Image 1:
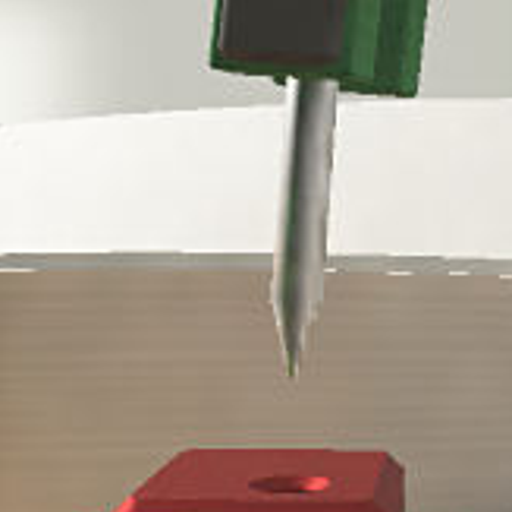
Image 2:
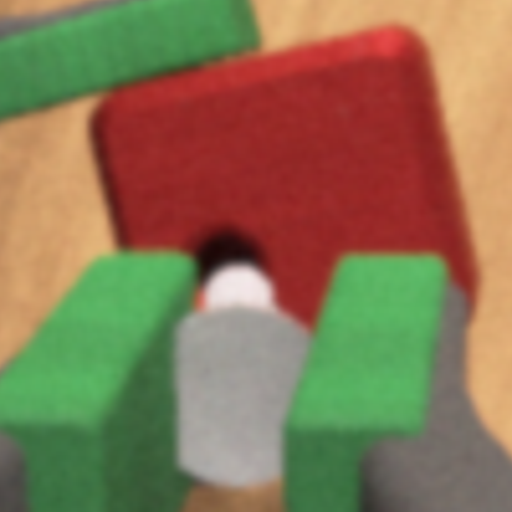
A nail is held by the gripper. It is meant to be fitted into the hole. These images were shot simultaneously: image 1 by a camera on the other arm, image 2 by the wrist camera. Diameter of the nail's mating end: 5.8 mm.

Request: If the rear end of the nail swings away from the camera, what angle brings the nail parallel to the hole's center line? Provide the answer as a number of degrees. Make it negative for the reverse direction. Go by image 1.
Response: -7

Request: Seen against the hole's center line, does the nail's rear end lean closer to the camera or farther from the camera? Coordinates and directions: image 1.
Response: Farther

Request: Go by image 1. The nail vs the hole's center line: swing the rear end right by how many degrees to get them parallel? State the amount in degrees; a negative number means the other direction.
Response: -4

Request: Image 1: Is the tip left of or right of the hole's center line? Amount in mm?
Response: 0.6 mm right

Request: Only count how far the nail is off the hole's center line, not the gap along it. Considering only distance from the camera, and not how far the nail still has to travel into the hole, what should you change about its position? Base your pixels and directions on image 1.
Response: Move it closer to the camera
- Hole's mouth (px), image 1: (288, 483)
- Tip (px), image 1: (292, 377)
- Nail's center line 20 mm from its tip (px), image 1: (304, 200)
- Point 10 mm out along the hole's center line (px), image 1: (286, 394)
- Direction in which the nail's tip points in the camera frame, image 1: [-0.07, 0.99, 0.11]
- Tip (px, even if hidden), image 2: (238, 283)
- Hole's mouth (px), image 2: (222, 269)
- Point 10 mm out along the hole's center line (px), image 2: (206, 286)
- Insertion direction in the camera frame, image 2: [0.01, -0.17, 0.99]
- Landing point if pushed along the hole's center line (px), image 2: (255, 264)
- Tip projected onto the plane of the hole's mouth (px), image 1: (294, 478)
